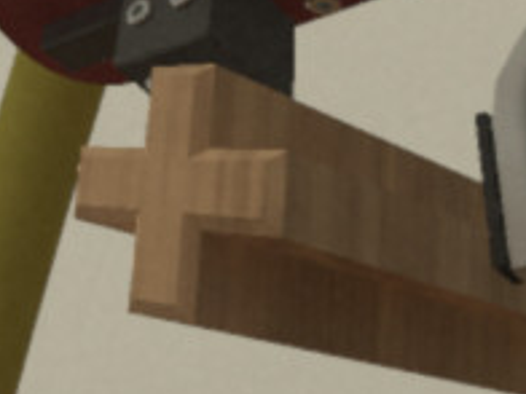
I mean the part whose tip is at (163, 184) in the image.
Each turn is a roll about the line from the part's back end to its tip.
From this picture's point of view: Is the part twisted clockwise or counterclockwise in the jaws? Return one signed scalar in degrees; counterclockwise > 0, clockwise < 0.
-15
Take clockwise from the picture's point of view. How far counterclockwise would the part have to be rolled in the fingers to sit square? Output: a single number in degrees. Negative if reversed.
15
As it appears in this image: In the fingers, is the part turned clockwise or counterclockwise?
Clockwise
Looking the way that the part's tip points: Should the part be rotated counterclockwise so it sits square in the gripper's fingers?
No
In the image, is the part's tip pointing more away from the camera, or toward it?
Toward
